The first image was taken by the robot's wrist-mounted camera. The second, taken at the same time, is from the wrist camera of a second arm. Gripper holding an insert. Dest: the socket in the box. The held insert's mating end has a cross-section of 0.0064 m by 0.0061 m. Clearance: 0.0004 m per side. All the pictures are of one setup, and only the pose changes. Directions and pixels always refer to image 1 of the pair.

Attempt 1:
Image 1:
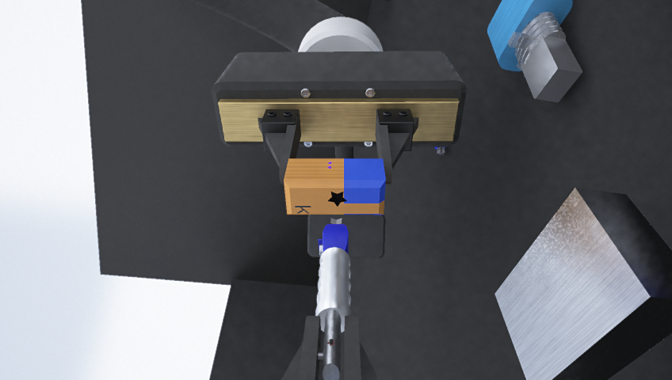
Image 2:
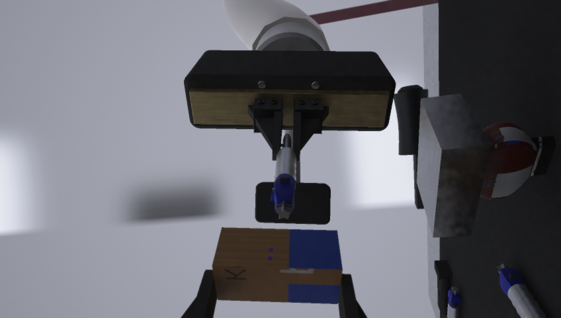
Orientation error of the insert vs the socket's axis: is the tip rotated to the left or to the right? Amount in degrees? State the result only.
0 deg

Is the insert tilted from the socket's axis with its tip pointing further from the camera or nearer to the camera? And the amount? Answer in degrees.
0 deg

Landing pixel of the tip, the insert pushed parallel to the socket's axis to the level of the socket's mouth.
(337, 198)

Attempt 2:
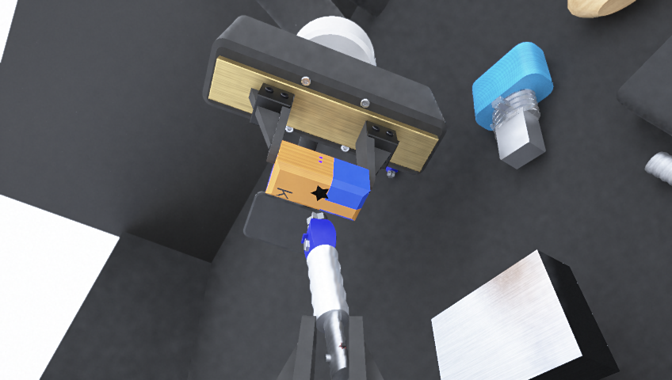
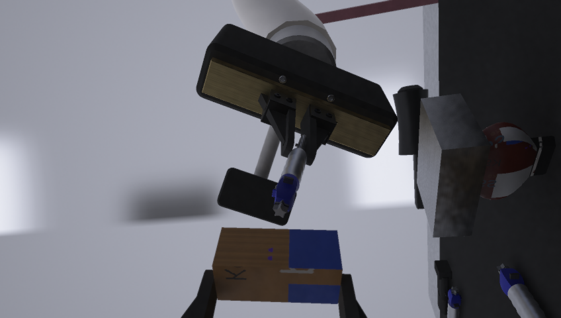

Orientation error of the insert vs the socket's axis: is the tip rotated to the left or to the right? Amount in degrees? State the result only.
10 deg left

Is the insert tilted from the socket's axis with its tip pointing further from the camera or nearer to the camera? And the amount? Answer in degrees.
4 deg nearer

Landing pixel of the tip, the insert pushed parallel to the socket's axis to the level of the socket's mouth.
(319, 184)

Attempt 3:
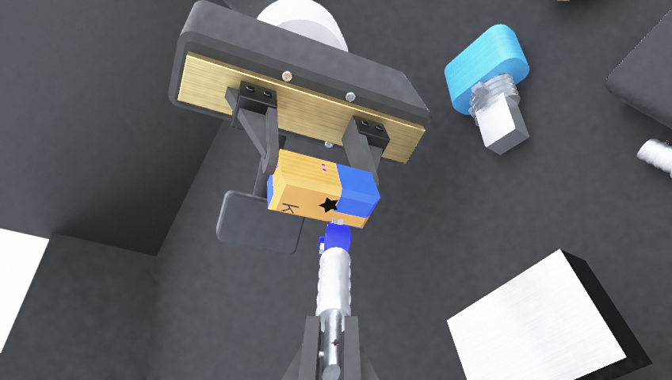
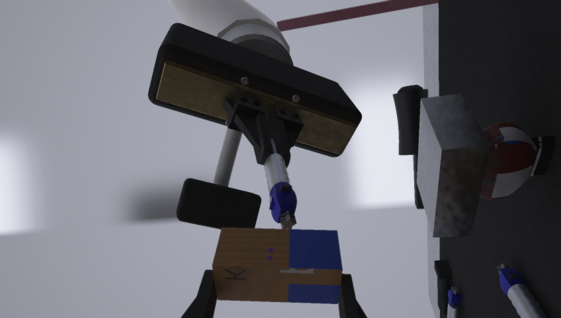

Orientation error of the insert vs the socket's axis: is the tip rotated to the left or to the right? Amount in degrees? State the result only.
9 deg right

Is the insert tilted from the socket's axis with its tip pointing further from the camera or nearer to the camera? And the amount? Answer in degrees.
5 deg further

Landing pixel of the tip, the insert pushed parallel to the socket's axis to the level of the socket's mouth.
(333, 208)

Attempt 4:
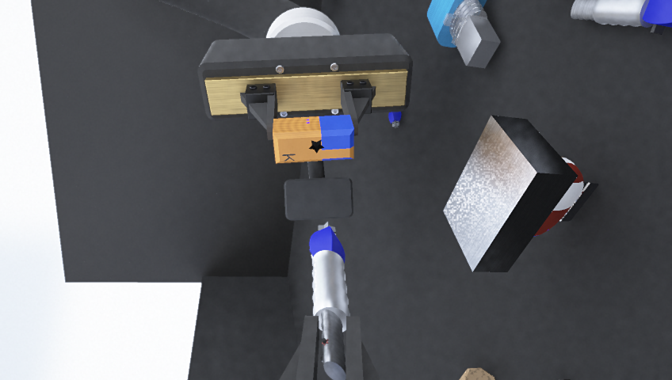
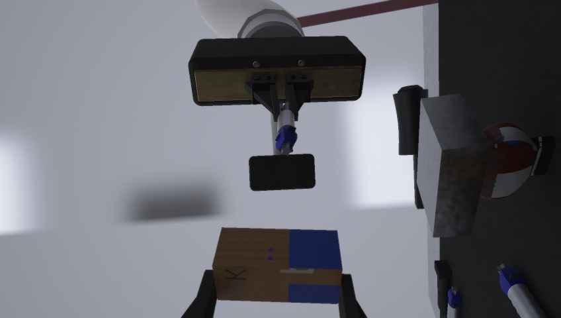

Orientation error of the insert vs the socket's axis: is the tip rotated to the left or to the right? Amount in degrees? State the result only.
2 deg right

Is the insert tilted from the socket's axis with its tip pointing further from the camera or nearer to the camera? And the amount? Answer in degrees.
3 deg further

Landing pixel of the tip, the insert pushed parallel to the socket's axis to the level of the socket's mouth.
(316, 146)
